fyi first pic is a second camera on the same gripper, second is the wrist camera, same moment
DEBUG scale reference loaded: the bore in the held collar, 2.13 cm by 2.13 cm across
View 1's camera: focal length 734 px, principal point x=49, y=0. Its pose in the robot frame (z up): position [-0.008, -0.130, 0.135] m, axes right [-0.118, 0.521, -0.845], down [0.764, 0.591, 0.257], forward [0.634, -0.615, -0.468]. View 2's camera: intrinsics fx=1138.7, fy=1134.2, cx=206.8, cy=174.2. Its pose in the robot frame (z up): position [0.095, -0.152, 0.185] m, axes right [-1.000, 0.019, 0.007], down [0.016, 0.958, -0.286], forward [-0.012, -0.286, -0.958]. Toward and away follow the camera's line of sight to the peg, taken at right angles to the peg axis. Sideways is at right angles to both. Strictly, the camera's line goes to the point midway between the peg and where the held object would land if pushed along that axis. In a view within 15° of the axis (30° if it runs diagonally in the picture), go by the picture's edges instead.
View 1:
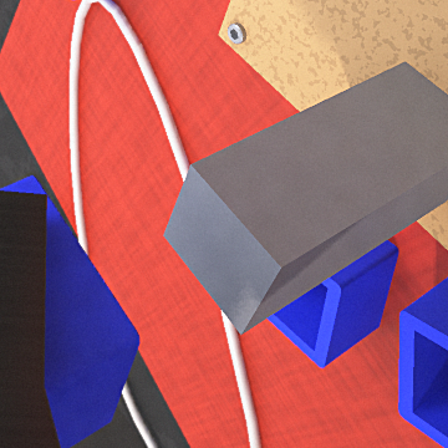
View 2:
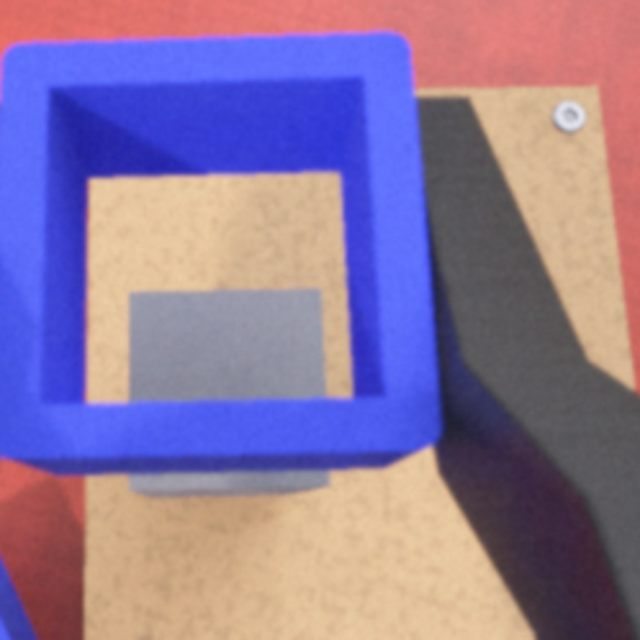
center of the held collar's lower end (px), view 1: x=72, y=297
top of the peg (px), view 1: x=215, y=249
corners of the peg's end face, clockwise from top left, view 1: x=190, y=164, x=281, y=267, x=241, y=335, x=163, y=235
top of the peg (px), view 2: x=227, y=386
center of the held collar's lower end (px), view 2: x=216, y=299
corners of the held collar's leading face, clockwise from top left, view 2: x=51, y=144, x=375, y=135, x=398, y=469, x=43, y=476
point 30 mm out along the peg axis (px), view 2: x=237, y=344
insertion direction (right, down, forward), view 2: [-0.01, 0.29, 0.96]
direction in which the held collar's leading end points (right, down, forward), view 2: [0.03, 0.31, 0.95]
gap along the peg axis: 23.9 mm
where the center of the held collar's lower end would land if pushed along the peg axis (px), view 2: x=212, y=341
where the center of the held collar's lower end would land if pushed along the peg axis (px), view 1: x=194, y=231

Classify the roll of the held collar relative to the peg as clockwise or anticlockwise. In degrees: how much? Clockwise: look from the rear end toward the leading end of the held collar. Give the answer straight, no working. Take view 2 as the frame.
0°

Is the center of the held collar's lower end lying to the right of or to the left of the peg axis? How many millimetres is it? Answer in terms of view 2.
1.5 mm left

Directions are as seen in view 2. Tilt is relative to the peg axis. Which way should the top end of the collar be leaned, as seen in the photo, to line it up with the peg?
Right

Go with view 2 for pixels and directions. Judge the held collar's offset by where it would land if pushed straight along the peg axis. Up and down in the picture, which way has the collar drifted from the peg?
Up

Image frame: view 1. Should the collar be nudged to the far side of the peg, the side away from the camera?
No

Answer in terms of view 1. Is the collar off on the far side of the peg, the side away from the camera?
Yes
